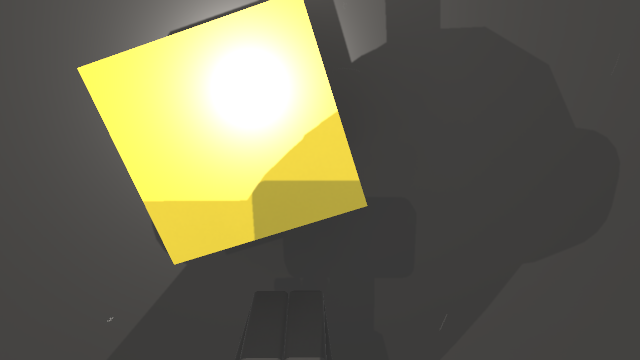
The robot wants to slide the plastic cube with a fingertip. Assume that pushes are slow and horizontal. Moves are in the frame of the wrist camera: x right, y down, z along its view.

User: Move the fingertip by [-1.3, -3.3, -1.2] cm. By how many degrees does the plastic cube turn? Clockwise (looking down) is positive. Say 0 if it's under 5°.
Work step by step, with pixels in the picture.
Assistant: The push goes from [289, 316] to [235, 198].
In the picture, it goes mostly up.
The center of mass is at [246, 118]. Projected to the push's height, it's at [239, 129].
The push's line passes left of the center of mass.
Pushing up, left of the center of mass, turns it clockwise.
Answer: 18
